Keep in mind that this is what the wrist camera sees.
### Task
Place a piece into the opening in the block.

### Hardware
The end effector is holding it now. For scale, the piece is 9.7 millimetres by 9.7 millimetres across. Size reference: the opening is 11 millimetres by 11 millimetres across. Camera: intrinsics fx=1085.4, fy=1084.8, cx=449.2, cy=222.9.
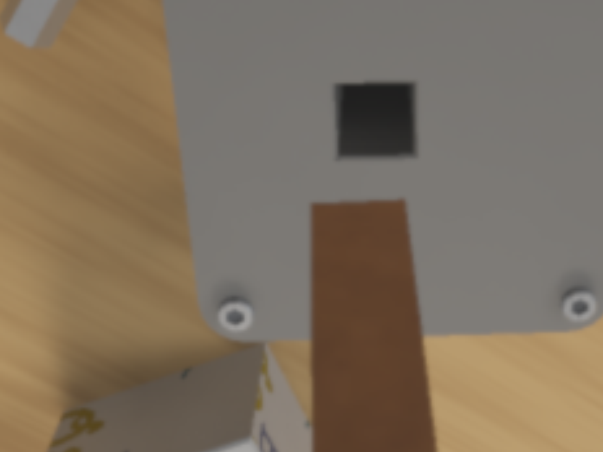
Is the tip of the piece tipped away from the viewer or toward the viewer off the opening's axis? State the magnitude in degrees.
toward, 8°
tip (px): (359, 237)
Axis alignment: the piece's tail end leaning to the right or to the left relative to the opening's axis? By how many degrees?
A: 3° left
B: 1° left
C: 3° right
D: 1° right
C
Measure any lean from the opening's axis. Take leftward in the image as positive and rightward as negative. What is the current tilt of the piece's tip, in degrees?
3°
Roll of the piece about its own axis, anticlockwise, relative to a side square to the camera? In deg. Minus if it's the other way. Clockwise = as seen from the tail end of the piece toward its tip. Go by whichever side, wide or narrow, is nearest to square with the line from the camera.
-1
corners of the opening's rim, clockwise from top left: (333, 84), (414, 82), (414, 156), (337, 157)
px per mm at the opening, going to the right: 7.2
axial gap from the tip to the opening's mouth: 39.7 mm
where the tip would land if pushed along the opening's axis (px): (362, 100)
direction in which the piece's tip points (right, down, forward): [-0.11, -0.59, 0.80]
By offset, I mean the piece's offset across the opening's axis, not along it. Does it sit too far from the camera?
No.
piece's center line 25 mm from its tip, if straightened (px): (356, 376)
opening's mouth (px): (375, 120)
